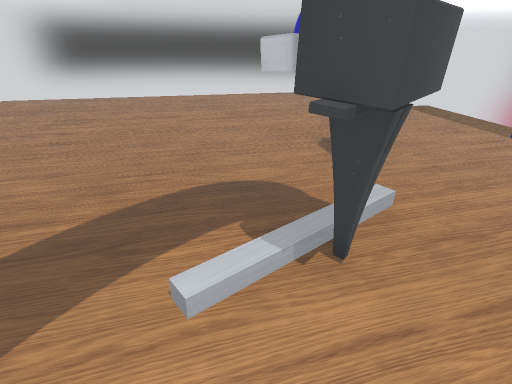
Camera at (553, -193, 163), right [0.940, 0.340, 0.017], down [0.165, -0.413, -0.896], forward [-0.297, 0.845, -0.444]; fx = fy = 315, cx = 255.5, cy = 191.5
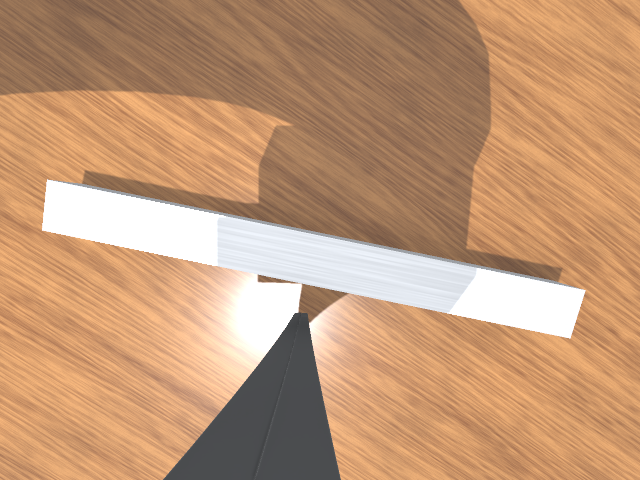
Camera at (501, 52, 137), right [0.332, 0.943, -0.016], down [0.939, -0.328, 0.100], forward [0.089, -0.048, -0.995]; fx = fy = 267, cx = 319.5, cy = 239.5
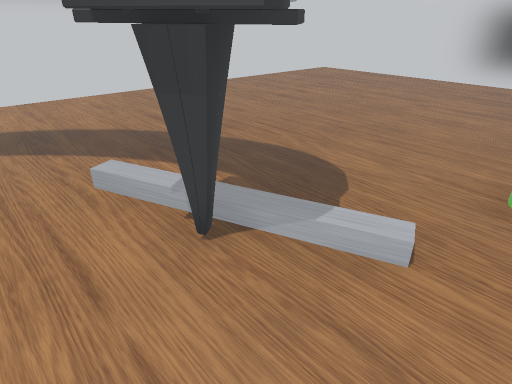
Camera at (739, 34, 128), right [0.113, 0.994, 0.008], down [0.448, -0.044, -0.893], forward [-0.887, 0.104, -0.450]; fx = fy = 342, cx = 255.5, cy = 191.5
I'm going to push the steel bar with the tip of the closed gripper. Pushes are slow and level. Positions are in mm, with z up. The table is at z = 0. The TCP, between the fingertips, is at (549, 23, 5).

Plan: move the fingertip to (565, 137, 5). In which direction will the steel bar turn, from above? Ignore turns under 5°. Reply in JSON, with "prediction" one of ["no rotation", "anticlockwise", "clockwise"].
{"prediction": "anticlockwise"}

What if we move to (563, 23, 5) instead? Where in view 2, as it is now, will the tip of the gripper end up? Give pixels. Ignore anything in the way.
(310, 344)

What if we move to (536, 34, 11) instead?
(312, 294)
